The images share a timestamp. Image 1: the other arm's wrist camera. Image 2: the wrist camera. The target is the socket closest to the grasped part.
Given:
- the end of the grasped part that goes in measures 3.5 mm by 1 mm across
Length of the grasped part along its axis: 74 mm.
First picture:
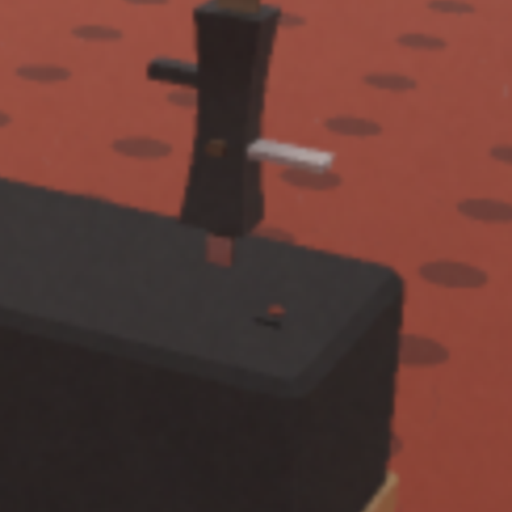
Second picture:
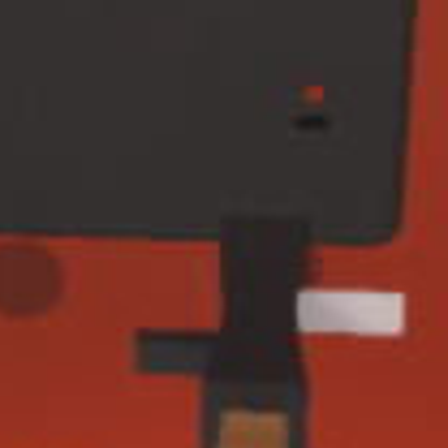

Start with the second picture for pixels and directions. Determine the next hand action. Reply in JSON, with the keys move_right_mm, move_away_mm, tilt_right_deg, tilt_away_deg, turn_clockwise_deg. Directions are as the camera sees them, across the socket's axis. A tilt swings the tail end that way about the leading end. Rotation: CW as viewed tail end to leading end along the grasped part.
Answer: {"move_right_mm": 4.6, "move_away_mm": -7.1, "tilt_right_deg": 0, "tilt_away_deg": 0, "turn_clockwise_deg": 0}
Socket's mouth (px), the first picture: (266, 322)
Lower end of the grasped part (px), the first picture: (218, 262)
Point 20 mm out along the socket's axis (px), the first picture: (278, 174)
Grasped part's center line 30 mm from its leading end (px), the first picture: (236, 31)
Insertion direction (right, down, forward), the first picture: [-0.06, 0.98, 0.19]
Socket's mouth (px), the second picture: (312, 122)
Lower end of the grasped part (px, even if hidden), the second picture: (266, 223)
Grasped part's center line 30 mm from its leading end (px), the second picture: (255, 400)
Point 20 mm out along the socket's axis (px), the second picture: (313, 213)
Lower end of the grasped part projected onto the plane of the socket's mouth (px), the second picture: (268, 179)
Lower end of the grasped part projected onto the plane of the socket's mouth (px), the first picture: (213, 333)
